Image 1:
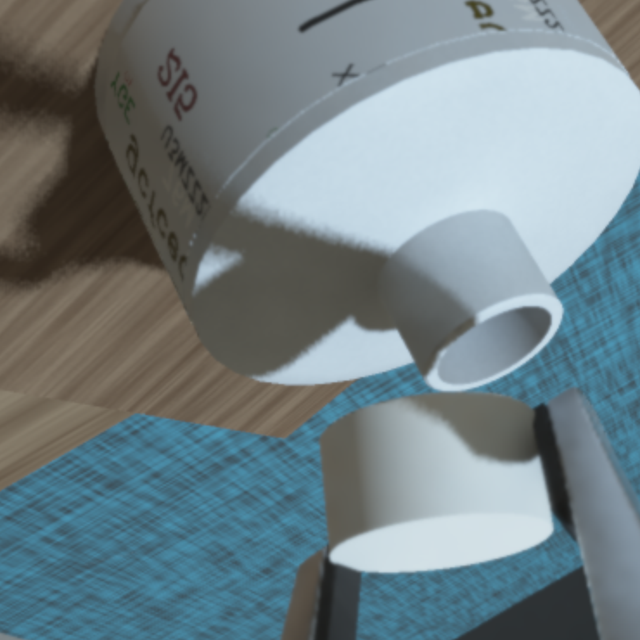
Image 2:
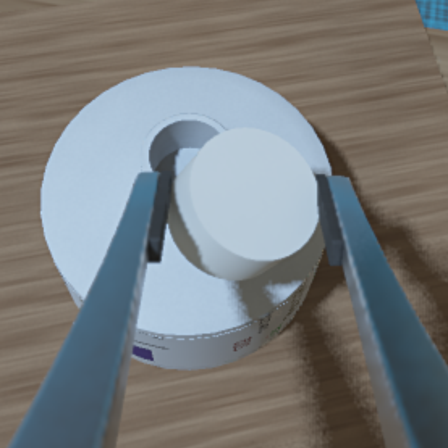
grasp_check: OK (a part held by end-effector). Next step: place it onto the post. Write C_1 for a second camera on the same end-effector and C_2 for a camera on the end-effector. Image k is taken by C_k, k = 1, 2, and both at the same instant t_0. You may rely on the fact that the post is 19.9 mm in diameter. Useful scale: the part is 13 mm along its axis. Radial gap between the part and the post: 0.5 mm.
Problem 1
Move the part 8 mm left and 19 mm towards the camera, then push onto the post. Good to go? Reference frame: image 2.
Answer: Not yet. That move goes the wrong way. Tilt the part's tail end 20° left and 2° away from the camera, pivoting on its leading end. Shift the part 8 mm left and 19 mm away from the camera. Then slide it straight on.
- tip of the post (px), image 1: [495, 346]
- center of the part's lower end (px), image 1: [428, 429]
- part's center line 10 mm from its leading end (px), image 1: [438, 516]
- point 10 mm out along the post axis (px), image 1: [532, 410]
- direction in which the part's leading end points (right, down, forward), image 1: [-0.14, -0.93, 0.34]
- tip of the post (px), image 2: [188, 154]
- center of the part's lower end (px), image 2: [228, 216]
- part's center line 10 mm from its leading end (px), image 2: [249, 198]
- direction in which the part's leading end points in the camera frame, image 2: [-0.43, 0.42, 0.80]
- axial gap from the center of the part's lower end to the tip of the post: 12 mm
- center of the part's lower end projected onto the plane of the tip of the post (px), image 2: [227, 239]
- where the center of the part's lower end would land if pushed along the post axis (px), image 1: [381, 340]
